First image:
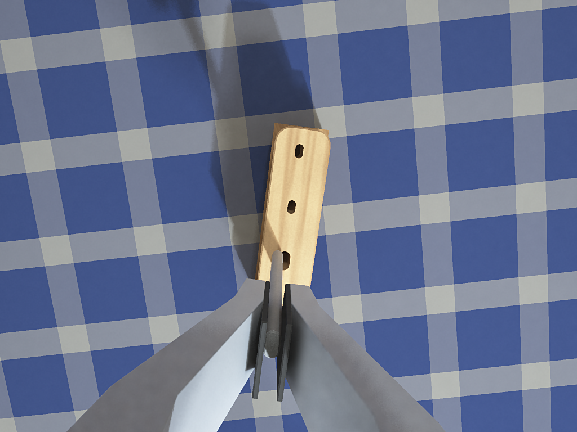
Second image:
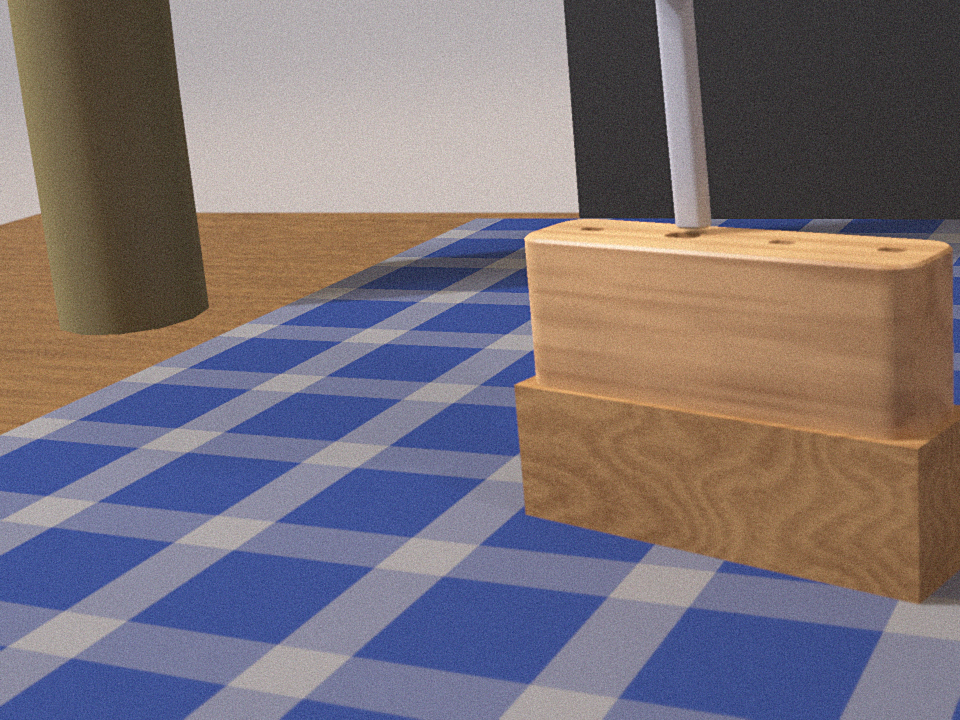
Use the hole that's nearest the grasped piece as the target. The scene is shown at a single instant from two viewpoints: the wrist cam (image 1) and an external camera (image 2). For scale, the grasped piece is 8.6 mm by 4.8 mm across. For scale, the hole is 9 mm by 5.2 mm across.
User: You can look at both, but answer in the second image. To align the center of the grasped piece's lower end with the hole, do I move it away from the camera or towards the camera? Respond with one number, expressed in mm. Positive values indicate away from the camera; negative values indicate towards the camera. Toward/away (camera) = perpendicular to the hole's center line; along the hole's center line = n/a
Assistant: -2
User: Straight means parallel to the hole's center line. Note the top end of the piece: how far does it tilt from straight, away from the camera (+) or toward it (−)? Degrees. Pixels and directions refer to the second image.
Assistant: 2°
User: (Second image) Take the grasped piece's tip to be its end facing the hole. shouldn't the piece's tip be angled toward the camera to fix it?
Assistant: no
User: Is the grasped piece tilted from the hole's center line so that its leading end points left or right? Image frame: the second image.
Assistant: Right
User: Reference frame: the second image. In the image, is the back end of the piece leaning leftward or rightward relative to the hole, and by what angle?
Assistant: Leftward, 2°
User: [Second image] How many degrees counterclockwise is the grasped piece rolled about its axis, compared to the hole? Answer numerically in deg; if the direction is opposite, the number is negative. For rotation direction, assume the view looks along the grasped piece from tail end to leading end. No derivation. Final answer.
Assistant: 0
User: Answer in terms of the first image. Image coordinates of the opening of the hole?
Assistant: (284, 260)
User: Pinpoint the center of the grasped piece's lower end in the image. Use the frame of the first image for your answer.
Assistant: (277, 258)
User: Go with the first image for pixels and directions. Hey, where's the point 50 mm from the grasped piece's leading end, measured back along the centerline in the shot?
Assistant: (274, 302)
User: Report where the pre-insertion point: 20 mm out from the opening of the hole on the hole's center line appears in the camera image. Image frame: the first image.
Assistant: (284, 273)
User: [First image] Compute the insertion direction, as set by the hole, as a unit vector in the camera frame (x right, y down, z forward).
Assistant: [0.00, -0.15, 0.99]
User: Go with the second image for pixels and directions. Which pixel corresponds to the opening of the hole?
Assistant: (682, 235)
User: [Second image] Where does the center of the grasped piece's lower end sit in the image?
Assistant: (693, 227)
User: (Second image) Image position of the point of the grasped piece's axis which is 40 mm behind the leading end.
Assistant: (678, 48)
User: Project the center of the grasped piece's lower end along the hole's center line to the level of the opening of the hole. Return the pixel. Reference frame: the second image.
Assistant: (694, 232)
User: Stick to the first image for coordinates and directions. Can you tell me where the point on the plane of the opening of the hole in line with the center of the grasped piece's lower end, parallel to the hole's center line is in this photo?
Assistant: (277, 258)
